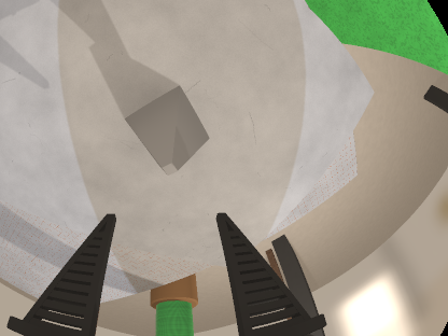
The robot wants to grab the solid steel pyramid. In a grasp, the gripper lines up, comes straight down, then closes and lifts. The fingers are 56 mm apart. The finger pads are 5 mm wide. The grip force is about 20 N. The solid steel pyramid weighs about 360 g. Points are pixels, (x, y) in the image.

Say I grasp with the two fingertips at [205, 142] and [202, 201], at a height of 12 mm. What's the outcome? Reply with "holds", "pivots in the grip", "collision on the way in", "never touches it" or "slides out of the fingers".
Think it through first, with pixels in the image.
Way in: a finger hits the solid steel pyramid at [203, 144].
Answer: collision on the way in
